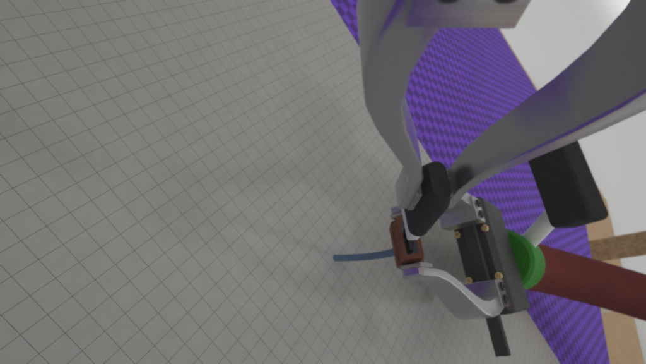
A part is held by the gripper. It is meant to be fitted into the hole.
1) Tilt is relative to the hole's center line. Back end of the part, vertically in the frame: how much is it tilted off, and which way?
7°, up

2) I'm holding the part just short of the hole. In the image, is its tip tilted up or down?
Down

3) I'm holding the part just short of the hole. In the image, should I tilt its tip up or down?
Up

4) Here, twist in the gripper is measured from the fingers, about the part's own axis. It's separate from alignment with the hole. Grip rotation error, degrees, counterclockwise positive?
+3°

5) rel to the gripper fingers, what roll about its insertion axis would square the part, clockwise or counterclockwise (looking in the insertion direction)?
clockwise

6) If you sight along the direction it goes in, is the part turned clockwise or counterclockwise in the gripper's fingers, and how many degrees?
Counterclockwise, 3 degrees

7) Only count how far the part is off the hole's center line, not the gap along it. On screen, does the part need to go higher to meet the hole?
No

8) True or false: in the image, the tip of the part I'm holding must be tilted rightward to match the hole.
True
